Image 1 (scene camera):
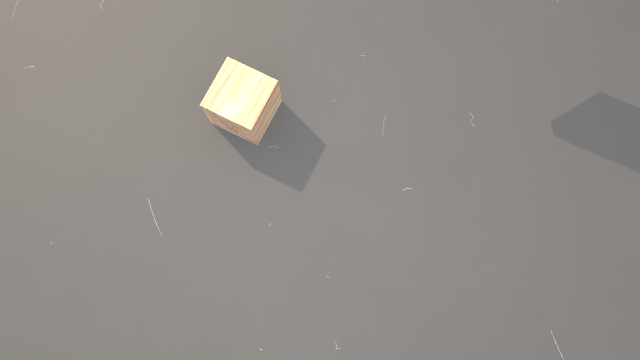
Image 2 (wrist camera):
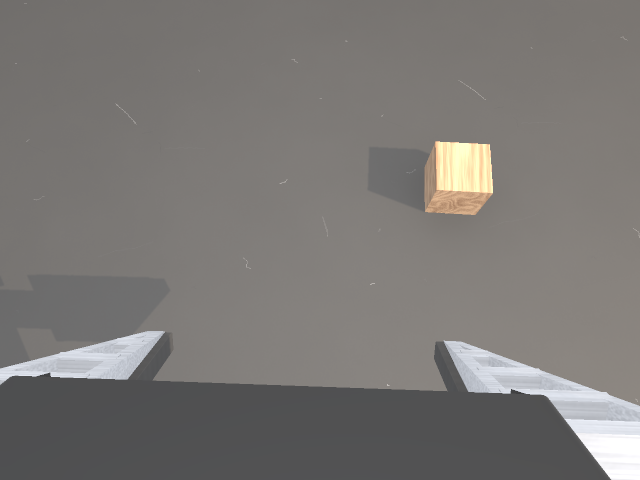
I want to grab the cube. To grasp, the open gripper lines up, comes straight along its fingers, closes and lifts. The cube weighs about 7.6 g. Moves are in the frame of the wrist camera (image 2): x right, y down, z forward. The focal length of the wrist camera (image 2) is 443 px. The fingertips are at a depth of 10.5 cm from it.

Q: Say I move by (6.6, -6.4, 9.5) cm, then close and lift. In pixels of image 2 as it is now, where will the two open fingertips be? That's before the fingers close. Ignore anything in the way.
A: (388, 153) and (526, 156)

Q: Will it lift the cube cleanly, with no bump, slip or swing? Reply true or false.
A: true

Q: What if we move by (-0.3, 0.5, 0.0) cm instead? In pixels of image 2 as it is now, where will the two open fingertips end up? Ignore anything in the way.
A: (162, 360) and (423, 370)

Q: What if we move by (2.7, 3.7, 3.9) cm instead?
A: (294, 426) and (485, 434)

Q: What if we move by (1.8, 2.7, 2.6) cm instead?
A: (262, 411) and (470, 419)

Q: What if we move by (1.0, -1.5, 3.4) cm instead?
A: (241, 269) and (438, 275)
